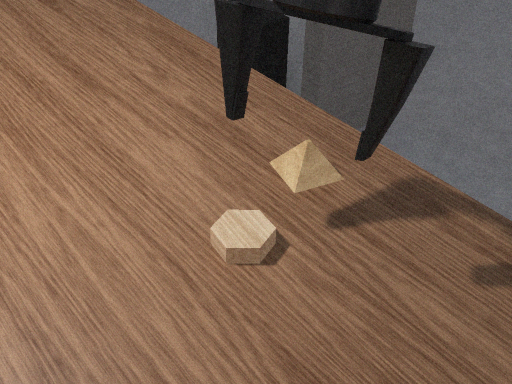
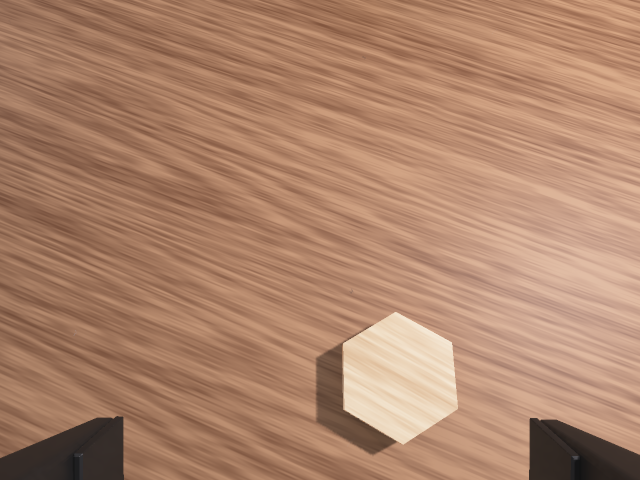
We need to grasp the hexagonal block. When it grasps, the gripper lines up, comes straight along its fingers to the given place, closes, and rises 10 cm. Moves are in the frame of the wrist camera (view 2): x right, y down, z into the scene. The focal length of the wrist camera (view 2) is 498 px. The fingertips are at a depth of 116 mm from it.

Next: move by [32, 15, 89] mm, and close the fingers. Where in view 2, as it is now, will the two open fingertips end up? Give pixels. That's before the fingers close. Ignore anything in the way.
[287, 395] and [517, 396]

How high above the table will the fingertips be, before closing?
9 mm

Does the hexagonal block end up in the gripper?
Yes.

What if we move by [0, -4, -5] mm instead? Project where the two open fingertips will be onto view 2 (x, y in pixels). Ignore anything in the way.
[114, 444] and [538, 446]

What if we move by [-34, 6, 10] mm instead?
[3, 459] and [375, 461]

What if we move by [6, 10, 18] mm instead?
[170, 458] and [521, 460]

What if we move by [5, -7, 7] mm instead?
[156, 409] and [538, 410]
